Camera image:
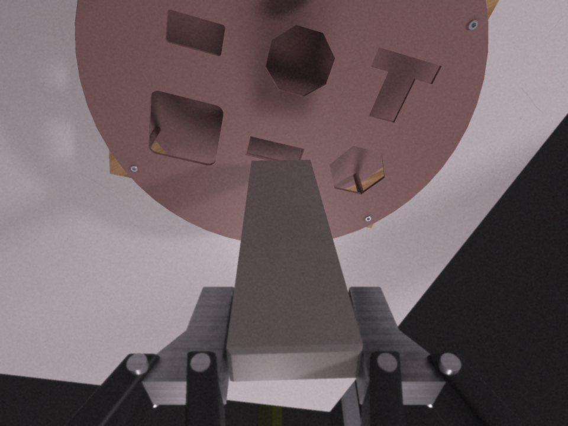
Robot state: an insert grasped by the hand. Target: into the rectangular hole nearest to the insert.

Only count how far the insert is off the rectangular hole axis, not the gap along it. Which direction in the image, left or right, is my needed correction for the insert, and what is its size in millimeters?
Left, 4 mm

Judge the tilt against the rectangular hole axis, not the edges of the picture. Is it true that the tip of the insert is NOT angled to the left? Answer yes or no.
no

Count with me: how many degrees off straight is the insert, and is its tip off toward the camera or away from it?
11 degrees, away from the camera.

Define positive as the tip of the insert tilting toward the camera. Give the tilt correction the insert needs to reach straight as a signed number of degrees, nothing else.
11

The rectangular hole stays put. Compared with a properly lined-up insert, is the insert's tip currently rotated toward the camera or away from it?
The tip is rotated 11° away from the camera.

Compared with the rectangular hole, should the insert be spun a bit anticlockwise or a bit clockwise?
clockwise

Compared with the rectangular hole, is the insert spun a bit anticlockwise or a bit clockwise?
anticlockwise

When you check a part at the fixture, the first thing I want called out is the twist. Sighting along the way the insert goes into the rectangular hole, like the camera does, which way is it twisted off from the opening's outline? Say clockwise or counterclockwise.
counterclockwise

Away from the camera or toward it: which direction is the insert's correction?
Away from the camera.

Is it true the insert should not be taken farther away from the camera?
No
